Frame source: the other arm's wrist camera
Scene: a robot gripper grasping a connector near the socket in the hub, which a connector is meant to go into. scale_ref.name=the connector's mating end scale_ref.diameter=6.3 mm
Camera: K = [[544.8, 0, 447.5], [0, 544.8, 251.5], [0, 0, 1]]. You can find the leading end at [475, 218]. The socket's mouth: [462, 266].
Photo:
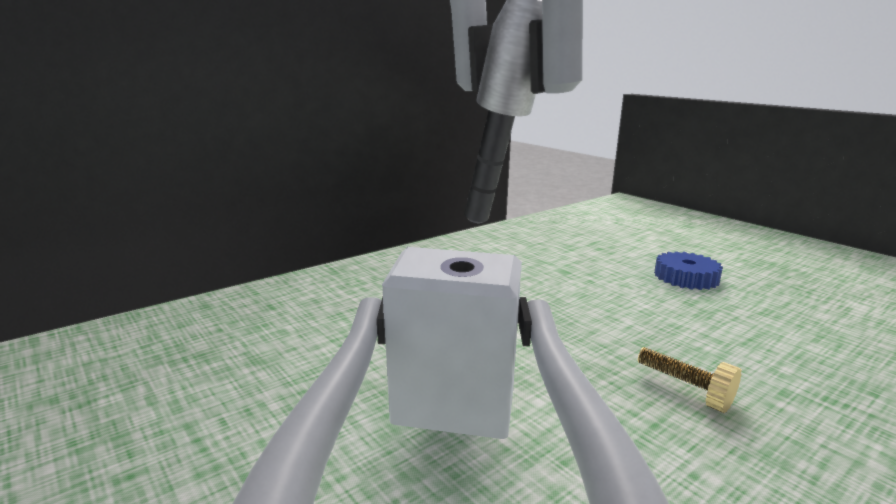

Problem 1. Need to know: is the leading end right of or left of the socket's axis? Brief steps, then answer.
Leading end at [475, 218], socket at [462, 266]
Gap along the axis ≈ 12.5 mm
Pushed straight in, it lands at [474, 262]
Its miss has a component of 12.4 px right
Scale that way ≈ 3.77 px/mm
Offset = 12.4 / 3.77 = 3.3 mm
Answer: Right

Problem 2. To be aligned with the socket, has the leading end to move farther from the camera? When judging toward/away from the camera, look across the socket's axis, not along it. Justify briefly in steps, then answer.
Leading end at [475, 218], socket at [462, 266]
Gap along the axis ≈ 12.5 mm
Pushed straight in, it lands at [474, 262]
Its miss has a component of 4.8 px farther from the camera
Scale that way ≈ 1.67 px/mm
Offset = 4.8 / 1.67 = 2.9 mm
Answer: No

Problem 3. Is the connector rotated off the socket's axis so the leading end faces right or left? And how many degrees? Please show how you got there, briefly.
Leading end at [475, 218]
50 mm back along its center line: [526, 13]
If it were straight, that would be at [481, 6]
The difference has a component of 44.6 px right
At about 4.68 px/mm, that's 44.6 / 4.68 = 9.5 mm
Its rear end leans asin(9.5 / 50) = 11° that way, so its leading end points left
Answer: 11 degrees left

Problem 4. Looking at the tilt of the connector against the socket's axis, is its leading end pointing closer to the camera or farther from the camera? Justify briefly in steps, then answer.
If it were straight, the connector would be seen about 68° from end-on
It's seen about 62° from end-on
Its rear end leans 68 - 62 = 6° closer to the camera, so its leading end points farther from the camera
Answer: Farther

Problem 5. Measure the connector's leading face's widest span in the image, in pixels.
17

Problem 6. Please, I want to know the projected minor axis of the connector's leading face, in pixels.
8

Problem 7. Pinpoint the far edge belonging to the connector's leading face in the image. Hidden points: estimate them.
[475, 214]

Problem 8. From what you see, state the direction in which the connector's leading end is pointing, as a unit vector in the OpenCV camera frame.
[-0.19, 0.83, 0.52]

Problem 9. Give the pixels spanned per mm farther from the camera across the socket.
1.7

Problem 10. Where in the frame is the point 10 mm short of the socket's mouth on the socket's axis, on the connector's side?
[462, 231]

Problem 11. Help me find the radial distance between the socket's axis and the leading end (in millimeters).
4.4
